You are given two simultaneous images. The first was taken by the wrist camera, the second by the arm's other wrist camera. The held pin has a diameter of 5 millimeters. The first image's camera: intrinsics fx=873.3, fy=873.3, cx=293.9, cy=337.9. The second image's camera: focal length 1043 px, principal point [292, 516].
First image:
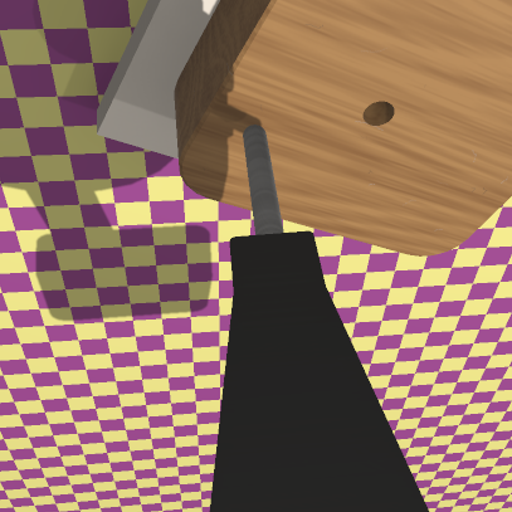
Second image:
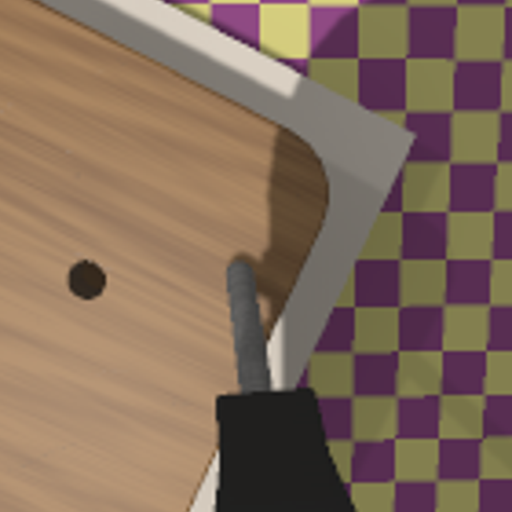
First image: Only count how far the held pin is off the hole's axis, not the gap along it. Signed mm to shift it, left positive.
-27.3 mm

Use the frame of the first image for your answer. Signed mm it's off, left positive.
27.3 mm

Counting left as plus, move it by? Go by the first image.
-27.3 mm

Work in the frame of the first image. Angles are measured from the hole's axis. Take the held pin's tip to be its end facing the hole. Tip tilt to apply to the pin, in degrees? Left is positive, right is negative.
-2°

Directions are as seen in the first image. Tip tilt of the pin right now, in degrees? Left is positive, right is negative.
+2°

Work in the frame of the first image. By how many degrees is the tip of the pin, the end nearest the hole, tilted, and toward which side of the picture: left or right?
2° to the left

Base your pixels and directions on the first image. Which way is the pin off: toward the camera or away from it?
Toward the camera, 5.0 mm.

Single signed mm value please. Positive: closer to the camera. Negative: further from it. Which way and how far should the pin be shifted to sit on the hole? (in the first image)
-5.0

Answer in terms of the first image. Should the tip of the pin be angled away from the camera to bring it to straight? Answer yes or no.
no

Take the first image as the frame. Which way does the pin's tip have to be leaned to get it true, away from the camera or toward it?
Toward

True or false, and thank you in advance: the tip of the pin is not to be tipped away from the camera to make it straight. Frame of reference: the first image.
True
